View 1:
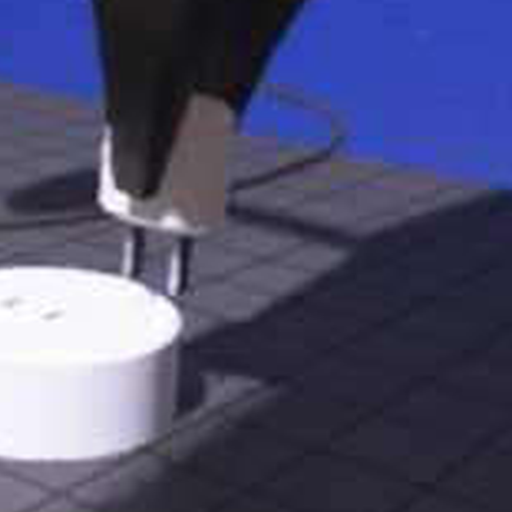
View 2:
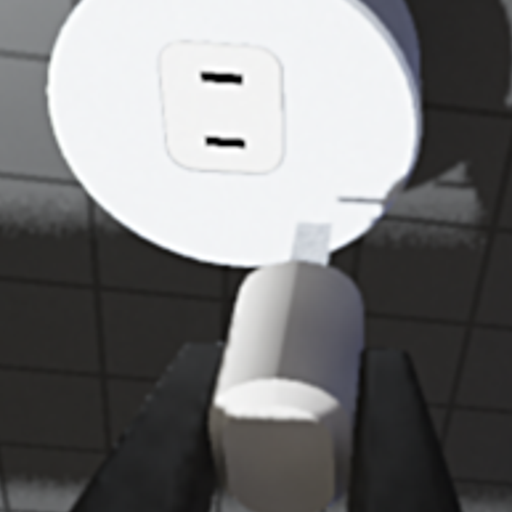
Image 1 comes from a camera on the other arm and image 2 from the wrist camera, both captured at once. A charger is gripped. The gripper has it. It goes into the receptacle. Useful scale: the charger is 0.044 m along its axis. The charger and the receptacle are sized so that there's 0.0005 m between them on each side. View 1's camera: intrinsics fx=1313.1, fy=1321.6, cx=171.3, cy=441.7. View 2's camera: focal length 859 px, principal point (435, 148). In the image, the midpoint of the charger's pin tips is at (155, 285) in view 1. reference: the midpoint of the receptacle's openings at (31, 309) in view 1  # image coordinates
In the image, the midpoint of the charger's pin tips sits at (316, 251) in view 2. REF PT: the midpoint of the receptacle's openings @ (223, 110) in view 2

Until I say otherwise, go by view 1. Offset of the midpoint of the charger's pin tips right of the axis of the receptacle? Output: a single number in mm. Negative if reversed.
29.2
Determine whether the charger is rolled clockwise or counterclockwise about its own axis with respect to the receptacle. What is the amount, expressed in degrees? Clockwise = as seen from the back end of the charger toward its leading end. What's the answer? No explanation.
counterclockwise, 2°
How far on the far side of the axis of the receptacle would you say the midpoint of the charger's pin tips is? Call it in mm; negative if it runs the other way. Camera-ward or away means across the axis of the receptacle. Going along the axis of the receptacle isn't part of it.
0.4
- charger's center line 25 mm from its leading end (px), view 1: (164, 182)
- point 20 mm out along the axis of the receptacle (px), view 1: (33, 227)
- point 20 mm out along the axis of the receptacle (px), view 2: (198, 176)
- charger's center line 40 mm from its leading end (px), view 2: (284, 439)
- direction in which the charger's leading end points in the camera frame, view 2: [0.00, -0.57, 0.82]
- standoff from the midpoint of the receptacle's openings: 7.1 mm
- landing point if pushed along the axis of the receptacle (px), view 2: (319, 227)
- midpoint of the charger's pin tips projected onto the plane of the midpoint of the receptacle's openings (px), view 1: (153, 314)
